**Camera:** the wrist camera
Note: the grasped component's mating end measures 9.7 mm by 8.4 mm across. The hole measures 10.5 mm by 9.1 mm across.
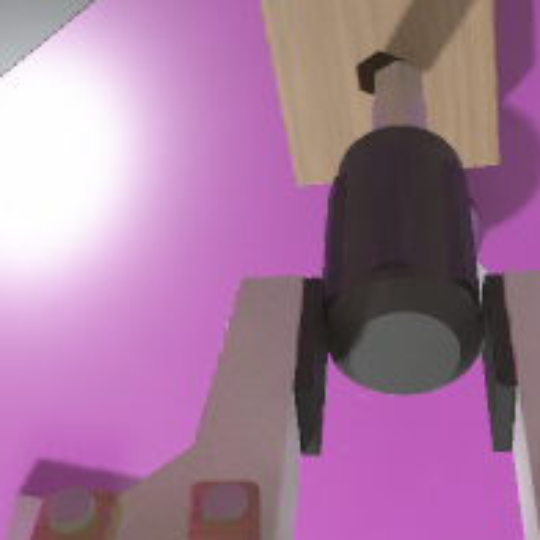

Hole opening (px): (381, 75)
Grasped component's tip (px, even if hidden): (398, 82)
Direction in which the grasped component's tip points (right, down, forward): [-0.02, -0.63, 0.78]
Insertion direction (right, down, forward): [-0.06, -0.67, 0.74]
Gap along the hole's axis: 3 mm
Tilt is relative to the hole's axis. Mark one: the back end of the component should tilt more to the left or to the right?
right
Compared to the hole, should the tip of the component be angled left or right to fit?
Left.
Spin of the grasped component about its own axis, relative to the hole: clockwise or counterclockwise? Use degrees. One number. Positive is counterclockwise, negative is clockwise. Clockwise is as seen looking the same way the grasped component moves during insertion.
-4
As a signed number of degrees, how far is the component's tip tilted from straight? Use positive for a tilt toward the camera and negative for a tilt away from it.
-4°
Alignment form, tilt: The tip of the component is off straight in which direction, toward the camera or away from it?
The tip is off straight by 4° away from the camera.
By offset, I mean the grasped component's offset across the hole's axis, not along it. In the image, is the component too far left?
No
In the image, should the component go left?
Yes
